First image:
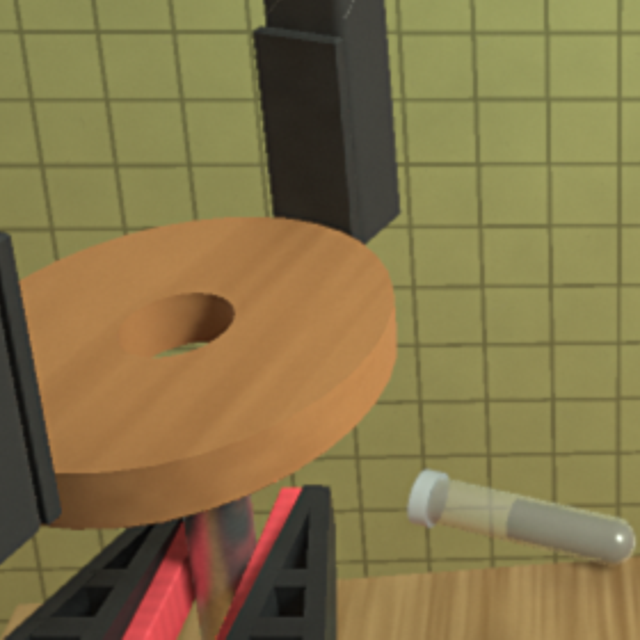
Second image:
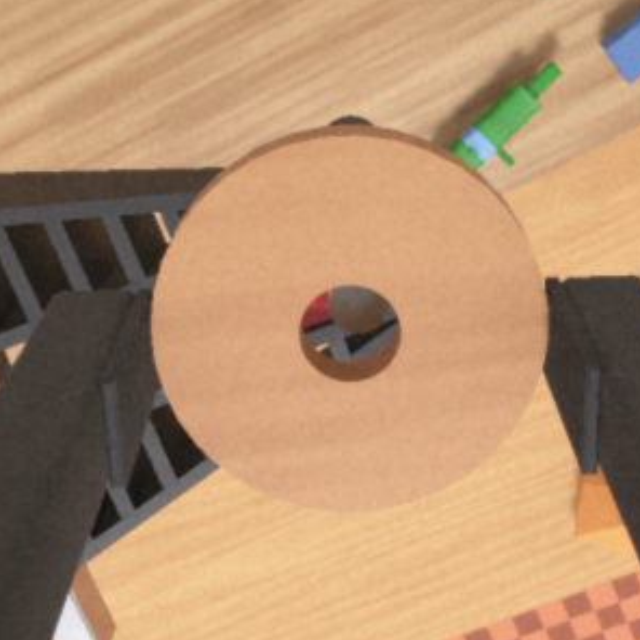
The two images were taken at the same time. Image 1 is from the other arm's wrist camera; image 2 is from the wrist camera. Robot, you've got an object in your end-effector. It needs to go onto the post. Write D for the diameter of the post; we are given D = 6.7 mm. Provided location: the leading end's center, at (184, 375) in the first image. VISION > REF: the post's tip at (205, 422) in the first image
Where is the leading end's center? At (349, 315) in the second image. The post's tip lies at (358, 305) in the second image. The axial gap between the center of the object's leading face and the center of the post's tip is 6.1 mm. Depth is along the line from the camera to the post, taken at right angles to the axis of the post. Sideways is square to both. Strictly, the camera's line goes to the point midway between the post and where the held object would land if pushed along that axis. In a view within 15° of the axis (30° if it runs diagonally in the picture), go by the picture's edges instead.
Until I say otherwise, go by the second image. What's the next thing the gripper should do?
It's lined up and straight, so push it straight on.
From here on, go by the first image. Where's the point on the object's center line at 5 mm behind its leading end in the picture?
(178, 332)
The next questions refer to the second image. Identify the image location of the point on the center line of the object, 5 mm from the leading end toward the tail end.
(350, 331)
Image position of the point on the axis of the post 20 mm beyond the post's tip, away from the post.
(361, 369)
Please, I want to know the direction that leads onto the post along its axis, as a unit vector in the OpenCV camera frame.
[-0.02, -0.38, 0.92]
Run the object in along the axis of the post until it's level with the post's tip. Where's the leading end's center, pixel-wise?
(349, 297)
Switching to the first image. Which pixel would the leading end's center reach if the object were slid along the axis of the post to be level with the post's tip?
(191, 426)
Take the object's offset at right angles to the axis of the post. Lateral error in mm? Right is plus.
-1.4 mm
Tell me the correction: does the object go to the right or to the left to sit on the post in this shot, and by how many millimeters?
To the right, 1.4 millimeters
